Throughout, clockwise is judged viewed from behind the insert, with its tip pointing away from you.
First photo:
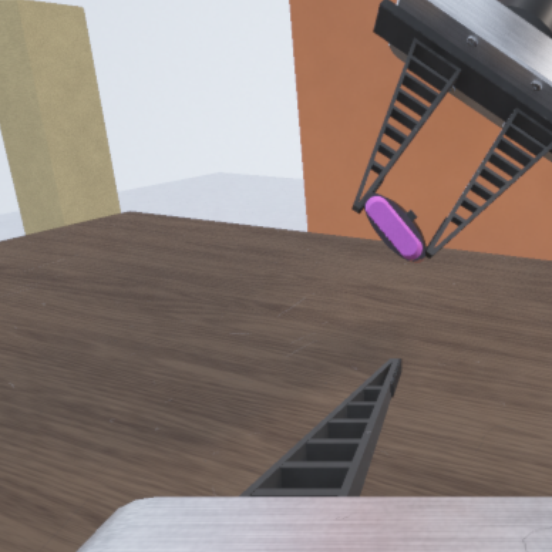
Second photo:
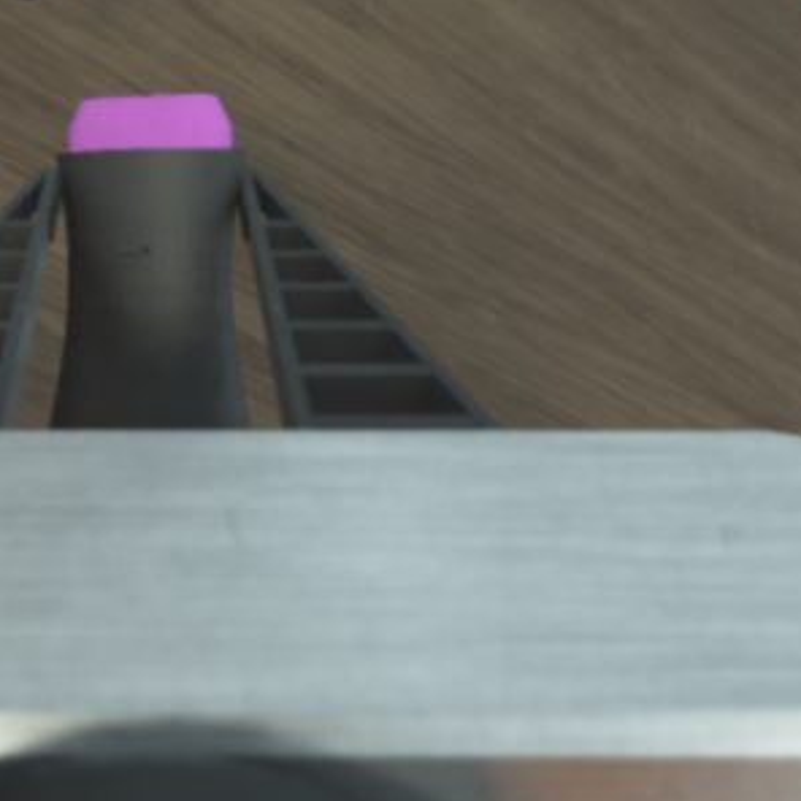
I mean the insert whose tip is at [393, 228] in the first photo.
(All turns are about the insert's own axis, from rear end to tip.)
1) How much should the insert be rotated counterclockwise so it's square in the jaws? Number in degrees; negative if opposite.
-18

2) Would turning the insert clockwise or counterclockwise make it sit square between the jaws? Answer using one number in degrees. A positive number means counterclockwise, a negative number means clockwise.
-18
